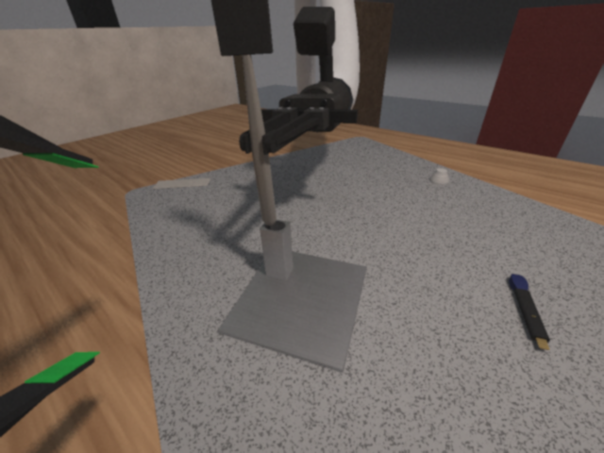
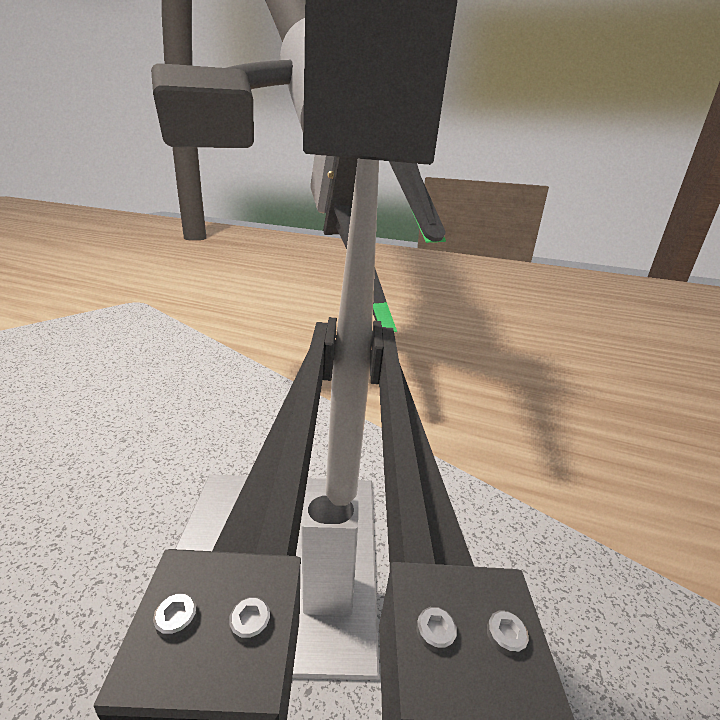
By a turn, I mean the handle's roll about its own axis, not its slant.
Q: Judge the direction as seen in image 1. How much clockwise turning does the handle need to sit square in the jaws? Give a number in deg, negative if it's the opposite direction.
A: +3

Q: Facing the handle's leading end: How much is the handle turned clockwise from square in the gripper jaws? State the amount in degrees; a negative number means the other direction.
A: +3

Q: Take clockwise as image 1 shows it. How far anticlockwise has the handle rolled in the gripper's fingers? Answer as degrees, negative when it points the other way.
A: +3

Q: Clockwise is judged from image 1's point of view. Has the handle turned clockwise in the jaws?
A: No
